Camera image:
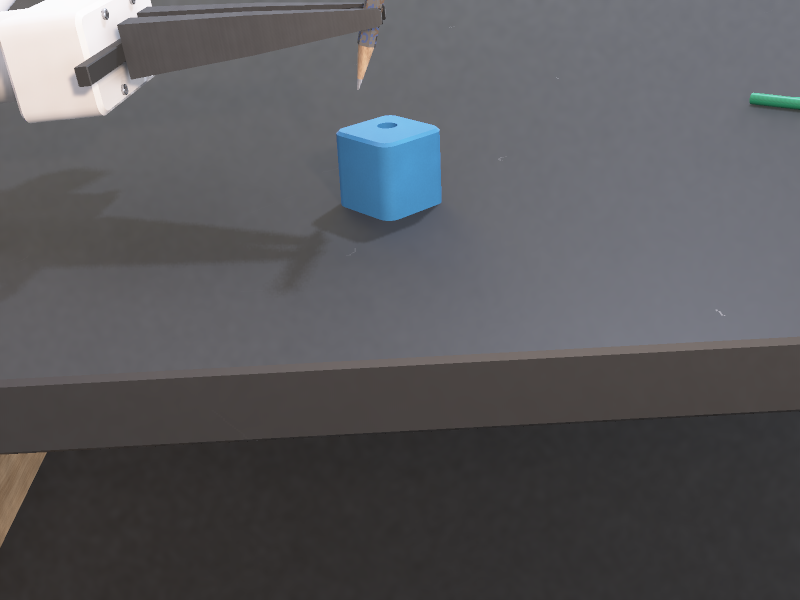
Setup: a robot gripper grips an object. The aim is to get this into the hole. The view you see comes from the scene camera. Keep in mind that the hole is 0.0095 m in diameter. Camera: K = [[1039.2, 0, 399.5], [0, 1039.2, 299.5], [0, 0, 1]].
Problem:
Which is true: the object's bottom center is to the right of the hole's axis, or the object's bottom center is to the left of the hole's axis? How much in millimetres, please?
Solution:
12.4 mm left

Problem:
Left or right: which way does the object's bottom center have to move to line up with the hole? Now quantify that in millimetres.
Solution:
12.4 mm right

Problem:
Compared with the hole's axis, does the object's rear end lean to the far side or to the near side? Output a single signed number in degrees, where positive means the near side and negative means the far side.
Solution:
0

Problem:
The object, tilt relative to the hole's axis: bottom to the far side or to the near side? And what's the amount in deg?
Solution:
0°

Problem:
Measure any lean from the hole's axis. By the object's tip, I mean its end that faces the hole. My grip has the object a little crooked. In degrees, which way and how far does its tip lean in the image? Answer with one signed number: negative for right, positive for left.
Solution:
14°

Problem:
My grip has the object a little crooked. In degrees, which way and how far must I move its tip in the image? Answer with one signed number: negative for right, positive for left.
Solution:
-14°

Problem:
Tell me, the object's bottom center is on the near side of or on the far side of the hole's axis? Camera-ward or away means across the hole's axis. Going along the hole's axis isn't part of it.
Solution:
Far side
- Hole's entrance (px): [387, 125]
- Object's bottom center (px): [358, 89]
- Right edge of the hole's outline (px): [397, 124]
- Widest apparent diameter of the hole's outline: 21 px
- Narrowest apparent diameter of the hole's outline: 6 px
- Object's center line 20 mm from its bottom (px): [366, 46]
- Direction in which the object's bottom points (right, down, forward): [-0.20, 0.89, 0.41]
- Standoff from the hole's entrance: 16.6 mm
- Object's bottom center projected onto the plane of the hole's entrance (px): [360, 125]
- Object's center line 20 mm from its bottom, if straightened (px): [355, 45]
